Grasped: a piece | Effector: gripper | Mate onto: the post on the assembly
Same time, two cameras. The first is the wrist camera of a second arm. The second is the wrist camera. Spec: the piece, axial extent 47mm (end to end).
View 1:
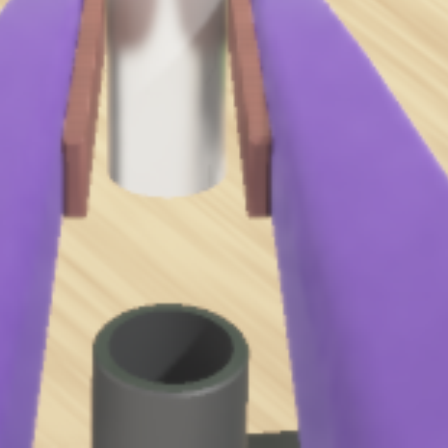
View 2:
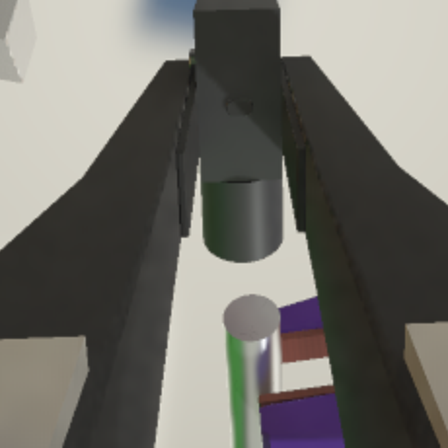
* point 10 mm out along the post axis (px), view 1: [167, 264]
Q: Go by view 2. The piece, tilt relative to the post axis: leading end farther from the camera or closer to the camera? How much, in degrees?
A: 1 deg closer
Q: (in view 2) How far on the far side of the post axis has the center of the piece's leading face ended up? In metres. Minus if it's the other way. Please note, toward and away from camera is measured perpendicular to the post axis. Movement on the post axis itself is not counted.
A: -0.0004
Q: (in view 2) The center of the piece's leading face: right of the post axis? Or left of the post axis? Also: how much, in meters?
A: 0.0008 m left
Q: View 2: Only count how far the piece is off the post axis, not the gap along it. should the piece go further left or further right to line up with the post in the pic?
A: further right
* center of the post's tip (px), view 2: [251, 316]
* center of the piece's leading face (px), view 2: [243, 236]
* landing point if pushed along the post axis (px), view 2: [247, 318]
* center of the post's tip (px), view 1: [167, 167]
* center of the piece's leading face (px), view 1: [171, 345]
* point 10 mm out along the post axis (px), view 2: [249, 274]
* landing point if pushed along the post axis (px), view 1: [170, 164]
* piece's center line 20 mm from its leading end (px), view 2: [240, 140]
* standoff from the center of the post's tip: 0.0191 m
